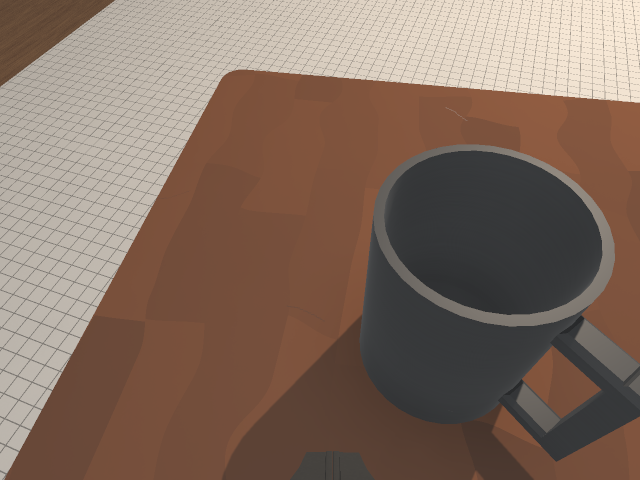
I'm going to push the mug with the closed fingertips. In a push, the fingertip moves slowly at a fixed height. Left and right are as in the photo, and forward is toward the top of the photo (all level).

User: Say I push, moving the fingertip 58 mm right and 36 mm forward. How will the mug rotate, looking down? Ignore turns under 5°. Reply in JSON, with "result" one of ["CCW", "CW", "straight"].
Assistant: {"result": "CCW"}
